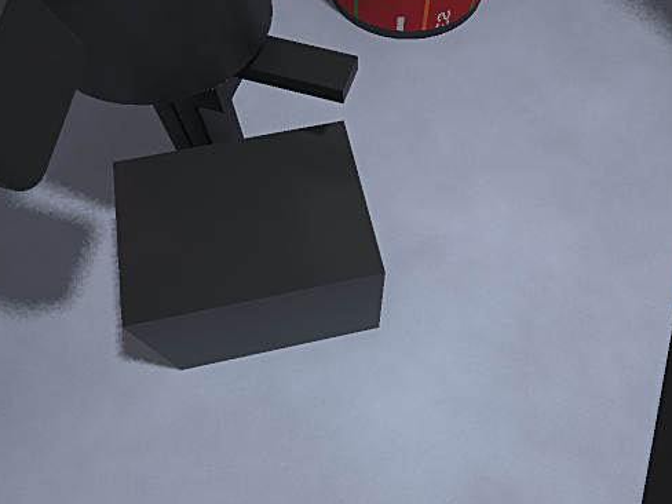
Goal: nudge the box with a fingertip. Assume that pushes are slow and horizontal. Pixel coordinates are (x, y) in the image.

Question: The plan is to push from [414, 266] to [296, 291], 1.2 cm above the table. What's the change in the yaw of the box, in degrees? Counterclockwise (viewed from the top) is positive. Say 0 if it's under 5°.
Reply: -24
